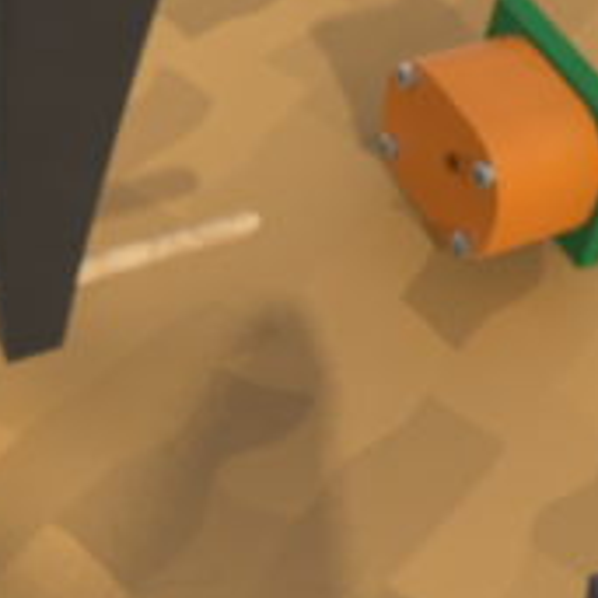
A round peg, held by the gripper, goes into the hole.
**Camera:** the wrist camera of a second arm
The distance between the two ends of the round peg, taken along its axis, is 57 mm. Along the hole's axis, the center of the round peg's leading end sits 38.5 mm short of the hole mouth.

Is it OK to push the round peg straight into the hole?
Yes. It's lined up and straight, so slide it straight in.
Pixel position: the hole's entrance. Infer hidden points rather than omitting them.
(451, 163)
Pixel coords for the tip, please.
(257, 219)
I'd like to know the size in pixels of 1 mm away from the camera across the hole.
2.8
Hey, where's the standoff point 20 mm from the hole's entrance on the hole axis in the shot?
(353, 191)
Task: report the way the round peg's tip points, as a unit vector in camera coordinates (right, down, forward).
[0.90, -0.21, 0.37]
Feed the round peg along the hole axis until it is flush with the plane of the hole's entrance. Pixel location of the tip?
(451, 163)
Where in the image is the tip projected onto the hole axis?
(257, 219)
